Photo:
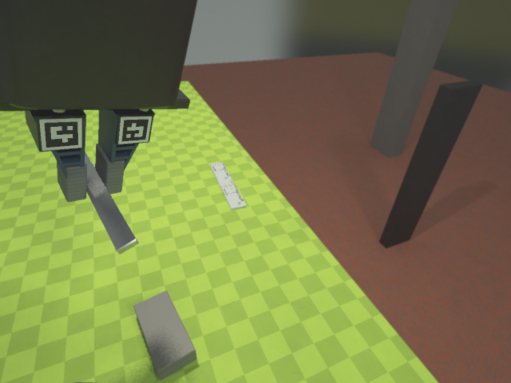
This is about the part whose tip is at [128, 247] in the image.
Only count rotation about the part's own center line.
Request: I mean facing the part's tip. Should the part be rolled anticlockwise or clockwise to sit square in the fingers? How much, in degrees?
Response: 24 deg clockwise
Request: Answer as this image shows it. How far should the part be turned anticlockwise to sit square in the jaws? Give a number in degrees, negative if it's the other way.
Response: -24
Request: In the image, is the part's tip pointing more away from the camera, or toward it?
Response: toward
